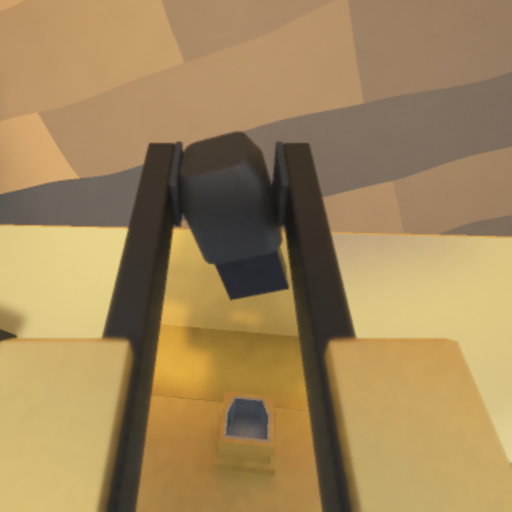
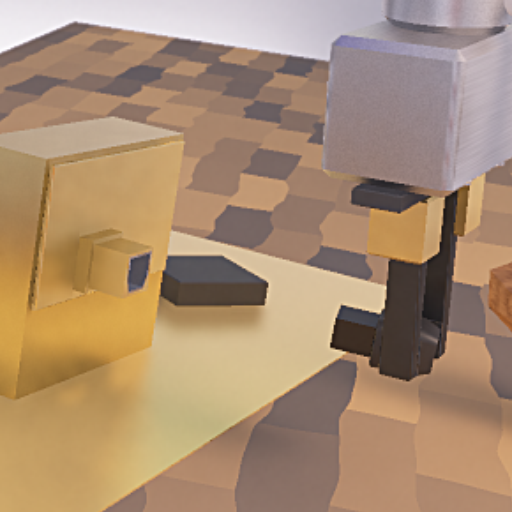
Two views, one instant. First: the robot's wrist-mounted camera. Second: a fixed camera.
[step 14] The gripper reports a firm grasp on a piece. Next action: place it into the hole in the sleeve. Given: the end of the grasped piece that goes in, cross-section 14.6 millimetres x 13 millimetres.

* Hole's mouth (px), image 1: (247,417)

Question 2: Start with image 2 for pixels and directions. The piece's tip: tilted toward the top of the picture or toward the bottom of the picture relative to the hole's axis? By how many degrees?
Down, 3°
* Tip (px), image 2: (334,327)

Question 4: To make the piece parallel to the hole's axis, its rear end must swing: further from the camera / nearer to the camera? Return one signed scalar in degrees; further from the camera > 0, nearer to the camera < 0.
-17

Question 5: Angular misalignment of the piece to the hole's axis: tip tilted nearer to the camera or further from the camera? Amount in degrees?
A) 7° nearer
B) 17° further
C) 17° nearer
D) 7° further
C

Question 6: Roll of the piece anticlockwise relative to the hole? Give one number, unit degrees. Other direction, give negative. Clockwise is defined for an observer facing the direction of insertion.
6
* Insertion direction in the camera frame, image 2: [-0.82, -0.24, 0.53]
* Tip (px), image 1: (258,275)
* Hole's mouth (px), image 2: (138,272)
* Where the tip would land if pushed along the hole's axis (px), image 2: (138,268)
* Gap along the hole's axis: 8.5 cm
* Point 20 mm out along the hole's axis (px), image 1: (249,392)
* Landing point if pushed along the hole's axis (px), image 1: (247,422)
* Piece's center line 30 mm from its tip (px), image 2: (416,346)
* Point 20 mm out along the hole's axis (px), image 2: (181,285)

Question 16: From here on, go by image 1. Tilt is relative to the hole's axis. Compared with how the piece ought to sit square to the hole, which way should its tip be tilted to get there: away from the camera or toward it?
Away from the camera

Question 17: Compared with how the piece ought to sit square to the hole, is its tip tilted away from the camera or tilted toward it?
Toward it
